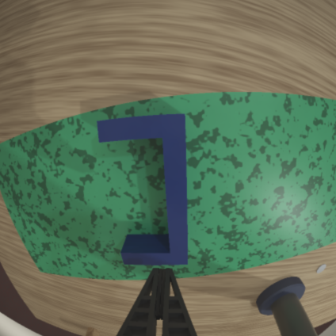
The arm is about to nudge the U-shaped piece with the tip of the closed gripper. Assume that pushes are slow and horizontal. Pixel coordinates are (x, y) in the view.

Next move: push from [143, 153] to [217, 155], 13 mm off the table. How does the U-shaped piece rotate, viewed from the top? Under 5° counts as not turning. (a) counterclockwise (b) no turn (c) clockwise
c
